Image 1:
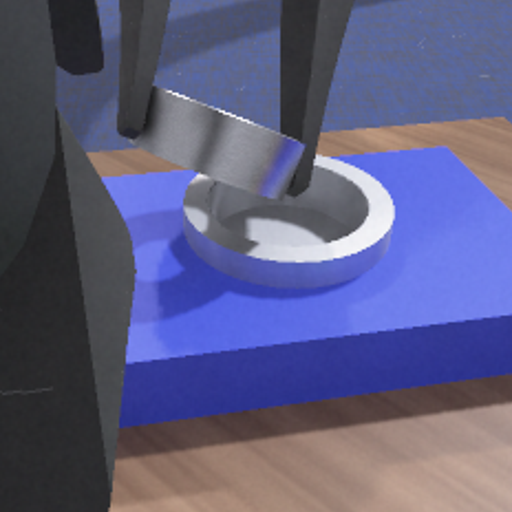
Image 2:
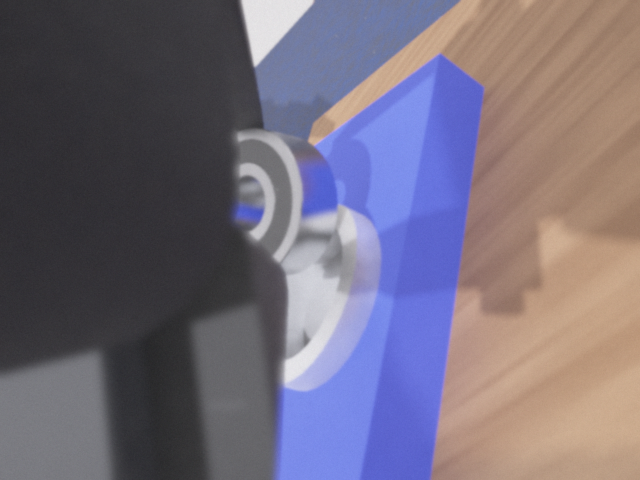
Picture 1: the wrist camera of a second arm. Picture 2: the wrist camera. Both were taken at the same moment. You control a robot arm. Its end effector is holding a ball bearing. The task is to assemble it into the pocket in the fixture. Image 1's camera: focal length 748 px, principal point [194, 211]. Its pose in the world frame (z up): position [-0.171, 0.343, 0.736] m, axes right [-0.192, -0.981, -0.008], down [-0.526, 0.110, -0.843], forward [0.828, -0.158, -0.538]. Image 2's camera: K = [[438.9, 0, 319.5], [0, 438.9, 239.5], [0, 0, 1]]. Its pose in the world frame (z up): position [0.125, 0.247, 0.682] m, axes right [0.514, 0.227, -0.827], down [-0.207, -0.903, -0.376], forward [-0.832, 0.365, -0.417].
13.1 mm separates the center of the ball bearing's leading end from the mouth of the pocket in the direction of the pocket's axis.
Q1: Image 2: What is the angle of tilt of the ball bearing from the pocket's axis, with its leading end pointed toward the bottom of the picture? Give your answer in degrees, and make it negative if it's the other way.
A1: -16.8
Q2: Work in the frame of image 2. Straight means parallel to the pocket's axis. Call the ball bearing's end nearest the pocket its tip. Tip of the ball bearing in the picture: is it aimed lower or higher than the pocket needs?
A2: higher
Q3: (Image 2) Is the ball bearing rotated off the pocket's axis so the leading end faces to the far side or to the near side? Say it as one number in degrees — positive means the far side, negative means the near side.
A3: +28.1
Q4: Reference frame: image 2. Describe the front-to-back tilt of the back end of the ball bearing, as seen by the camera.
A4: Leaning toward the camera
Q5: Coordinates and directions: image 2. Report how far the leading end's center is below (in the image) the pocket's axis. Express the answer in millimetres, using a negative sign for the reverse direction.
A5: -22.2
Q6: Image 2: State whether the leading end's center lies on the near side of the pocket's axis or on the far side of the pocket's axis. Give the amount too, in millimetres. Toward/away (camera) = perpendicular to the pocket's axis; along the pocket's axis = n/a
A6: 9.1 mm to the far side
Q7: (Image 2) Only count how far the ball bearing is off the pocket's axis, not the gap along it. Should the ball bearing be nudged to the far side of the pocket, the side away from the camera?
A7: No
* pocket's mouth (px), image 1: [287, 200]
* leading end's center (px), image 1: [205, 169]
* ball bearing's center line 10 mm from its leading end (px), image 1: [219, 134]
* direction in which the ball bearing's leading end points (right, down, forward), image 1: [-0.36, 0.93, 0.12]
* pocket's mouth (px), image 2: [299, 288]
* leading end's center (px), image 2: [282, 206]
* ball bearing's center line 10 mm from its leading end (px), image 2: [260, 204]
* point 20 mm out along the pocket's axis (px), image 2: [243, 266]
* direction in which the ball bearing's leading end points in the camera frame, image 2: [0.63, -0.01, 0.77]
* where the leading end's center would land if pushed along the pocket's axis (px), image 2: [316, 222]
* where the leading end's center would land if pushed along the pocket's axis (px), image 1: [205, 210]
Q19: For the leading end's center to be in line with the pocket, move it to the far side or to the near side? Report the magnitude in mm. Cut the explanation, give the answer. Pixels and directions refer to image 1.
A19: 6.9 mm to the far side
